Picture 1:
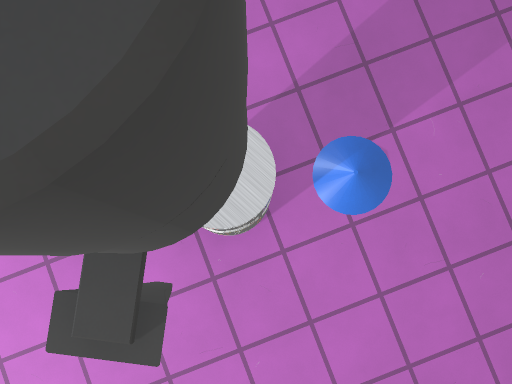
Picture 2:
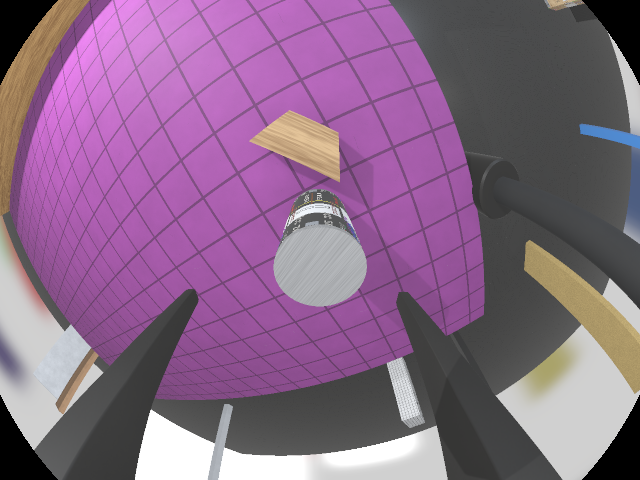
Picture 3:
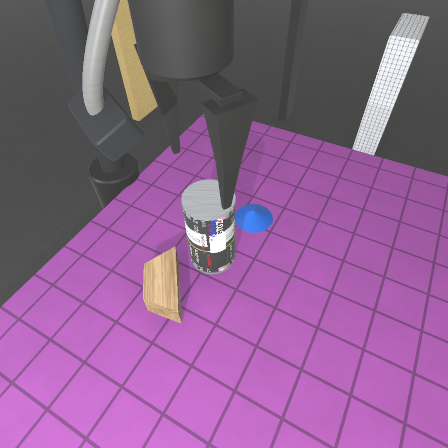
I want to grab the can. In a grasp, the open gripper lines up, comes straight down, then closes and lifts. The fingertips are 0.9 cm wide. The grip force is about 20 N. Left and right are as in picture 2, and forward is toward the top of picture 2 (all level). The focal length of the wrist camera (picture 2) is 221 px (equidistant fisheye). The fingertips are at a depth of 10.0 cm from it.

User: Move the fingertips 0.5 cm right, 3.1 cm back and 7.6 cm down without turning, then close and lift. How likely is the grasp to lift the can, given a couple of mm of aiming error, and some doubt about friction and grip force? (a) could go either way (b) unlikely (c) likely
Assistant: a
